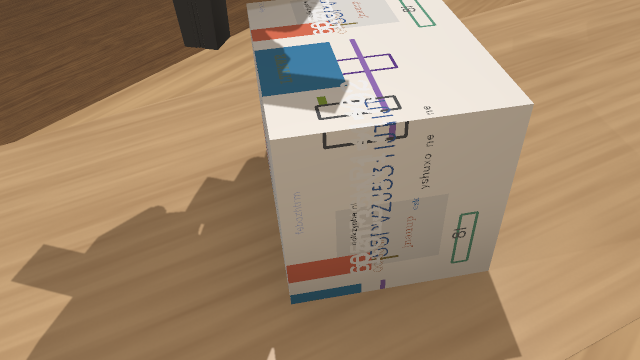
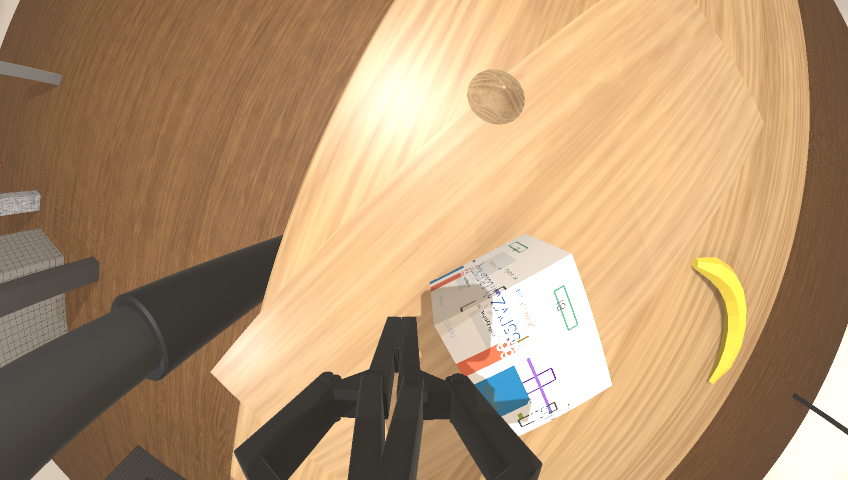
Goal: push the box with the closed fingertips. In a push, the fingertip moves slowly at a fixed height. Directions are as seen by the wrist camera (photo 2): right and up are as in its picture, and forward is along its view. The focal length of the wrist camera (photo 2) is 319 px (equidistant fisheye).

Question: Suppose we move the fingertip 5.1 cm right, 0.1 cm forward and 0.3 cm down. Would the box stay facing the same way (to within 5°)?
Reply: No
